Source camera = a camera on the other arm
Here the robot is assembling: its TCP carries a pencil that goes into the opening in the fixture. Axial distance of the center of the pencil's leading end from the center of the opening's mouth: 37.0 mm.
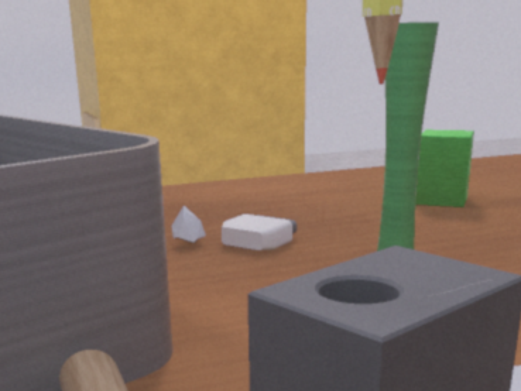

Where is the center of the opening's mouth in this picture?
(358, 288)
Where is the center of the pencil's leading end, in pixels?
(381, 84)
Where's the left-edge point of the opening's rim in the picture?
(318, 287)
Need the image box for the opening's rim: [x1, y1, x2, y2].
[318, 276, 400, 302]
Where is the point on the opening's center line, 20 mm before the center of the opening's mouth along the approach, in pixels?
(363, 186)
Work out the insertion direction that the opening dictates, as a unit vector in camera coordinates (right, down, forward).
[0.02, 0.92, 0.40]
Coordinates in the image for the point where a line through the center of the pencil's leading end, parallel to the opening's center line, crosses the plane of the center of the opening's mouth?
(371, 270)
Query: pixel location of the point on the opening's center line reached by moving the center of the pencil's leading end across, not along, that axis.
(368, 89)
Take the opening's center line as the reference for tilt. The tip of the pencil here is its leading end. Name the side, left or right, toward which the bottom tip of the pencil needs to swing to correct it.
left
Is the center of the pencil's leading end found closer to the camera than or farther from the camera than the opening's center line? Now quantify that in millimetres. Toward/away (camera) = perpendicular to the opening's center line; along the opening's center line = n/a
Farther, 11.7 mm
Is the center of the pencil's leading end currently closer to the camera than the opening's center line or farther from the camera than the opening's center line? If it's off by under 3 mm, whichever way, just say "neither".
Farther
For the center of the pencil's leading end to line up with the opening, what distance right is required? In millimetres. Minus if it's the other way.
-2.3
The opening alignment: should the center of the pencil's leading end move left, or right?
Left
